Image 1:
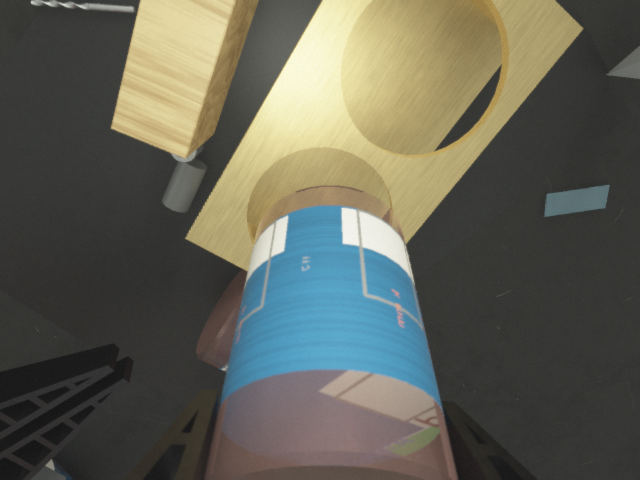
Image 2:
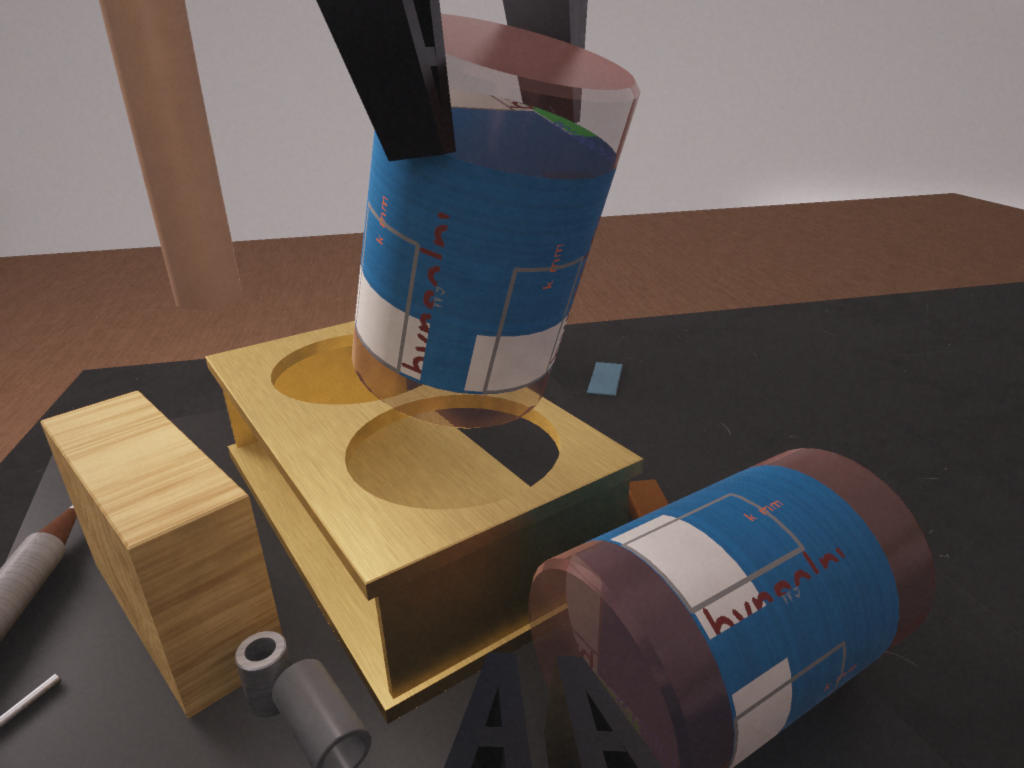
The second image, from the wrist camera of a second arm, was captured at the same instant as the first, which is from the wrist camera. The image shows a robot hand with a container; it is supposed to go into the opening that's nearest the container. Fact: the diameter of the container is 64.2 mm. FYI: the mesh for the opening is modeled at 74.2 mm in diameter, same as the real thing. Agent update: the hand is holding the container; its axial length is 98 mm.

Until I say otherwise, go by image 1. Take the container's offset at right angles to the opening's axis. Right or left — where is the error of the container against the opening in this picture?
Right
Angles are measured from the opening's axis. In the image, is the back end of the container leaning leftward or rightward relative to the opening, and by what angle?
Leftward, 7°
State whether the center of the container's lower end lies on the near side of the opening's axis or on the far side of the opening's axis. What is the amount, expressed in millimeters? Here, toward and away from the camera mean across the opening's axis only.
0.1 mm to the near side
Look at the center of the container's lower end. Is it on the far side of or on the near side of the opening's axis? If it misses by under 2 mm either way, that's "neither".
neither
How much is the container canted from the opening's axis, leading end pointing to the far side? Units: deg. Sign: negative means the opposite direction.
-16
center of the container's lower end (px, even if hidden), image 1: (329, 243)
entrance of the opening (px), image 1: (320, 220)
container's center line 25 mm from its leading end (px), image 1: (329, 286)
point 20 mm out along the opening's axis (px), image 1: (323, 237)
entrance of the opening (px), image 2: (453, 443)
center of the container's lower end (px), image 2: (450, 367)
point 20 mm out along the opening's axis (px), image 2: (450, 392)
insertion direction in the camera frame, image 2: [0.02, 0.89, 0.45]
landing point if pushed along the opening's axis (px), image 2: (455, 440)
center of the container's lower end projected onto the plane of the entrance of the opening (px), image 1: (324, 219)
